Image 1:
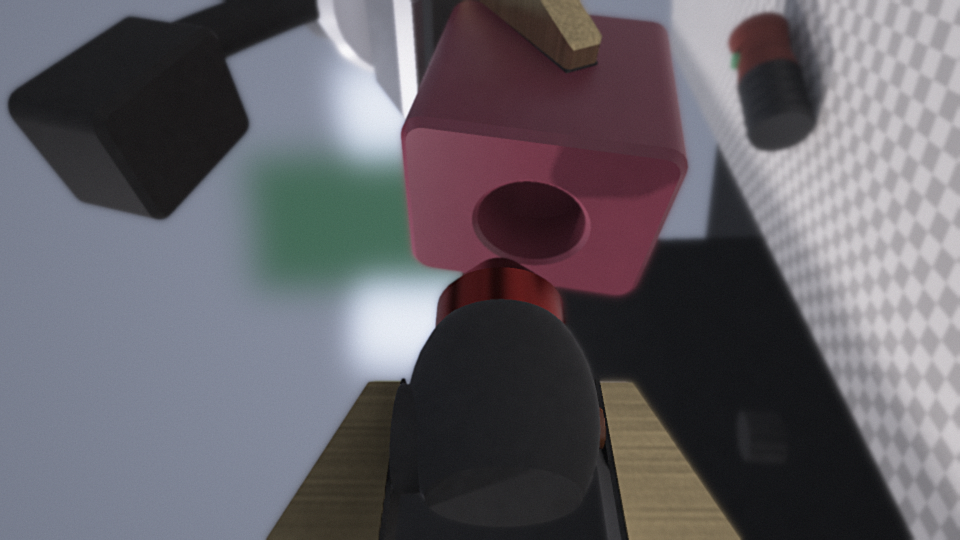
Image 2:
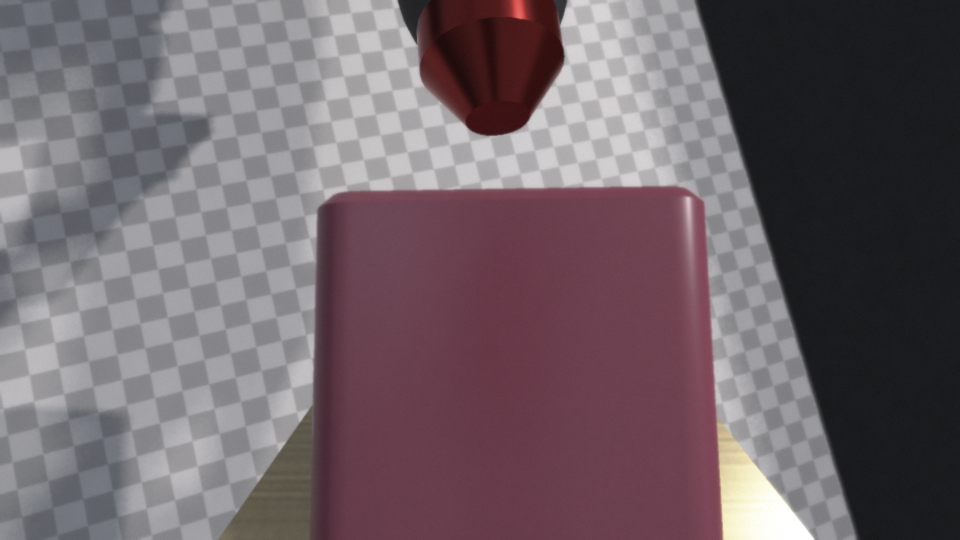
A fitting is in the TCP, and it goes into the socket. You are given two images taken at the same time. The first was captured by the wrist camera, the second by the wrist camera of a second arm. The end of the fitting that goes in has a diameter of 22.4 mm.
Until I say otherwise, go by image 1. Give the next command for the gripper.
Tilt the fitting's rear end 8 degrees to the left and 5 degrees further from the camera, pivoting on its tip. Move the fitting 4.6 mm to the right and 1.9 mm further from the camera. Then guide it straight in.
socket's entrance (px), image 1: [530, 226]
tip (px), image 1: [498, 276]
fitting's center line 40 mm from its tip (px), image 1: [503, 492]
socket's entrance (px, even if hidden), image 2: [511, 230]
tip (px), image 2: [497, 119]
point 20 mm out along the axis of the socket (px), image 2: [509, 106]
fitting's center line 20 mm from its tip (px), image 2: [485, 8]
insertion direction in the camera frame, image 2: [0.01, 0.99, -0.10]
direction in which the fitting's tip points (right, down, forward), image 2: [0.09, 0.96, -0.25]
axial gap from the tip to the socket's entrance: 16.1 mm
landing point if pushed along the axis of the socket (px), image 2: [499, 225]
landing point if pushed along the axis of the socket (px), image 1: [509, 216]

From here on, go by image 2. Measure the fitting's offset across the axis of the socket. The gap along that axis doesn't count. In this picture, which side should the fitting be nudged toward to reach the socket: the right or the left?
It should be nudged toward the right.

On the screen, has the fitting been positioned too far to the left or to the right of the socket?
It has been positioned too far to the left.
